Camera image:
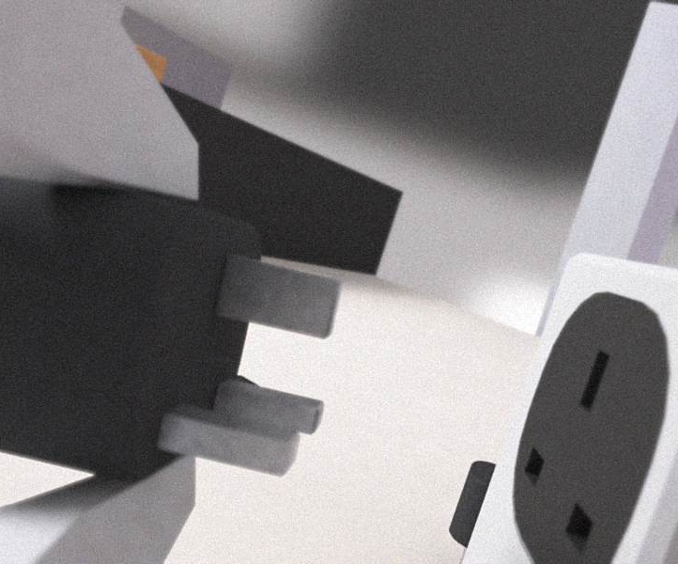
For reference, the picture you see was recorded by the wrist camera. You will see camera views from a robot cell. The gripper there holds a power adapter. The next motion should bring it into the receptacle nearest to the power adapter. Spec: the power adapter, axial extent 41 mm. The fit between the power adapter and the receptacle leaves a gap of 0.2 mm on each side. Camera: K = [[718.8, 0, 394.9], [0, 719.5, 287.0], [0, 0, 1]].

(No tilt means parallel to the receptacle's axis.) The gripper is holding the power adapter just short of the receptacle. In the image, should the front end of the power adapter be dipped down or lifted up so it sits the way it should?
down
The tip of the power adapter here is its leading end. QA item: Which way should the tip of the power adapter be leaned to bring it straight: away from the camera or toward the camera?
The tip should be leaned 8° away from the camera.
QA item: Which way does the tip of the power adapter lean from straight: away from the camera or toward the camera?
The tip leans 8° toward the camera.
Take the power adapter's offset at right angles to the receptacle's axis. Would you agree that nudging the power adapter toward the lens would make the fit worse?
Yes
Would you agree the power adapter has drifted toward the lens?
Yes
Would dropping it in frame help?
No
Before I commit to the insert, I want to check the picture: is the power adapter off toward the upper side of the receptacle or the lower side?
It's off toward the lower side in the picture.
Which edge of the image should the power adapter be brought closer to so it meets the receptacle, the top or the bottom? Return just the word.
top
